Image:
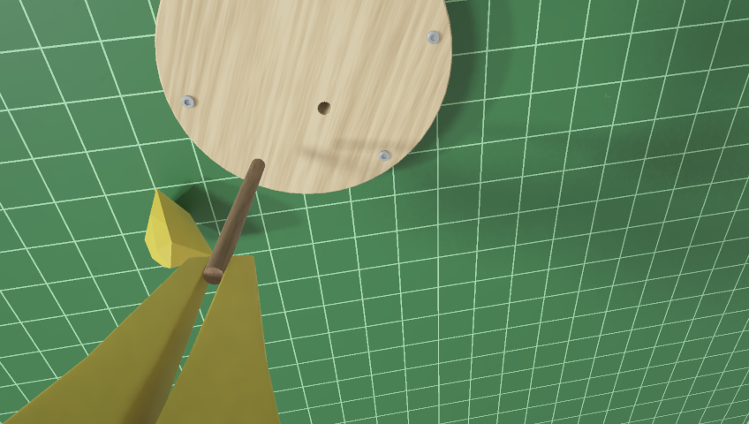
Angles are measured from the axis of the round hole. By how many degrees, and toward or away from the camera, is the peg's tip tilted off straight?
5 degrees, away from the camera.
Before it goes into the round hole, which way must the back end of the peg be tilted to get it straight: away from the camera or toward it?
The back end must be tilted 5° away from the camera.
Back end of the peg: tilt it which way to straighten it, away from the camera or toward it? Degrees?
Away from the camera, 5°
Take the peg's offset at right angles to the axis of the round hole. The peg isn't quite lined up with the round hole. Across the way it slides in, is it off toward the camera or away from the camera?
away
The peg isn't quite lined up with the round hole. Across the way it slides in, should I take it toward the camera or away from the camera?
toward
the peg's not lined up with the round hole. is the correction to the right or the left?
to the right
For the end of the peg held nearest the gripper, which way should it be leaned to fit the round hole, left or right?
right
